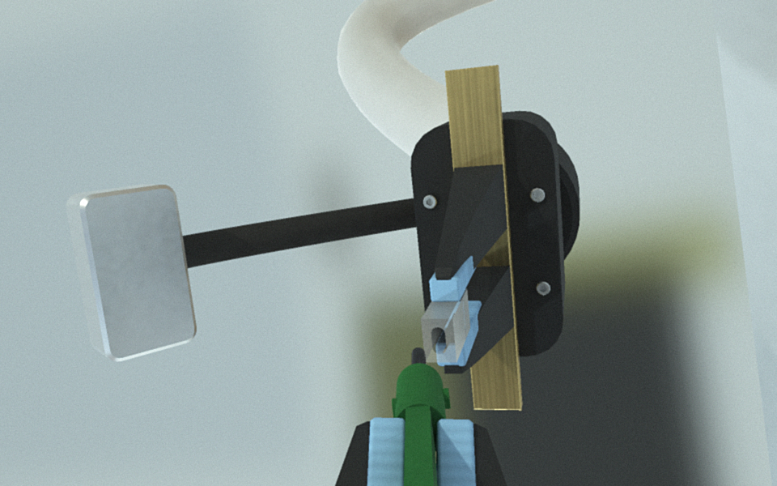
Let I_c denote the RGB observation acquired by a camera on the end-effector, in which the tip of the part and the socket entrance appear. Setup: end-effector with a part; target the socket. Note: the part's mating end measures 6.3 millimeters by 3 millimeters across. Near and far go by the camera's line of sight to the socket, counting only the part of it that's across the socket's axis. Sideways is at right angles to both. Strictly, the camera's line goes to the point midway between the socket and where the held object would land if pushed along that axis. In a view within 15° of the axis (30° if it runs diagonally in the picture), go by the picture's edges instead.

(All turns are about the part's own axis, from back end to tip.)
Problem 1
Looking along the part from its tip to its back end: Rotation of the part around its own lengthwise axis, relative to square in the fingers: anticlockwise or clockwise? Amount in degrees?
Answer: clockwise, 8 degrees
